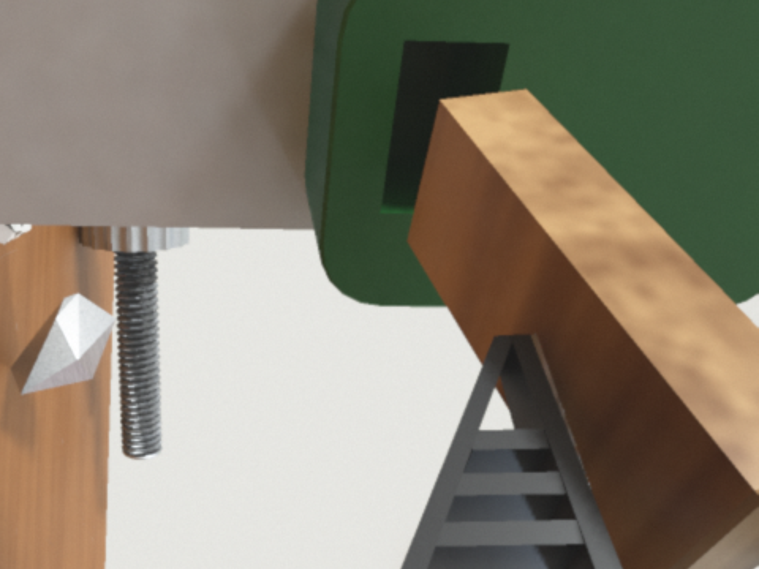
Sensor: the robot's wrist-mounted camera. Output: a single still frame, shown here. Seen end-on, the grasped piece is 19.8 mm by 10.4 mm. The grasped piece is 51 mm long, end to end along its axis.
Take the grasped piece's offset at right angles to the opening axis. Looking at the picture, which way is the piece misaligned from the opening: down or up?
Down
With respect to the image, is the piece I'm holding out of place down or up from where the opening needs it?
down
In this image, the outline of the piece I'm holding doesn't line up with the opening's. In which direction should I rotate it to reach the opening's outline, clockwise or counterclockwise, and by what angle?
Clockwise, 3°.
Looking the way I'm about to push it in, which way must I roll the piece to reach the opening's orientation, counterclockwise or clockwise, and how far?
Clockwise, 3°.
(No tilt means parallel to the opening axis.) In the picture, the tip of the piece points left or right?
left
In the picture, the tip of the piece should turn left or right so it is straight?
right
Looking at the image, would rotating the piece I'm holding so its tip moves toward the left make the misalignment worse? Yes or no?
Yes
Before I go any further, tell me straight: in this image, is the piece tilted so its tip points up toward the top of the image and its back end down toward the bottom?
Yes
